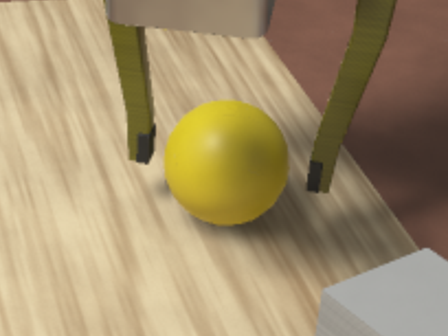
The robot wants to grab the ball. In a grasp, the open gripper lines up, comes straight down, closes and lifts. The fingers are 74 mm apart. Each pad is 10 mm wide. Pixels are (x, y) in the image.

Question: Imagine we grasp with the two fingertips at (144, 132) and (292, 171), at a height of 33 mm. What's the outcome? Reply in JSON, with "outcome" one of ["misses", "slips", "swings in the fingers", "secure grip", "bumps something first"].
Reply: {"outcome": "secure grip"}
